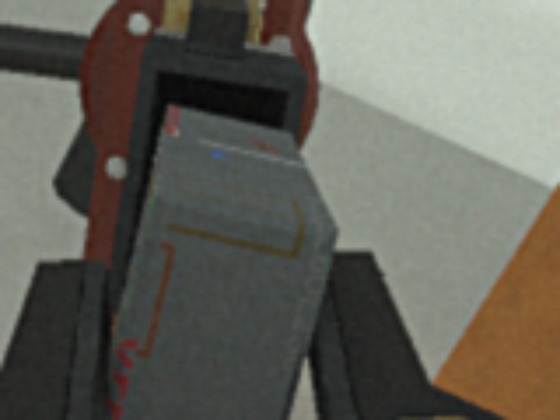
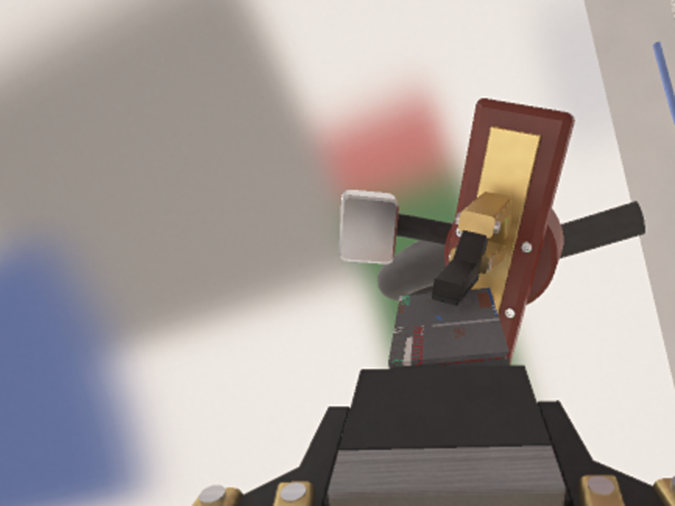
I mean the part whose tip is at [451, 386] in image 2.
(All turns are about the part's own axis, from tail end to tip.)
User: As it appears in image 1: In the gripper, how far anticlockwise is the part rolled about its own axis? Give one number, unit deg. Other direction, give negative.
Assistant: -16

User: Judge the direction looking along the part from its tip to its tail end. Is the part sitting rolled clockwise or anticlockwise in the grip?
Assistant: Anticlockwise

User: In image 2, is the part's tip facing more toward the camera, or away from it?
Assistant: Toward

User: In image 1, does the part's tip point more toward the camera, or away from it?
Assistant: Away
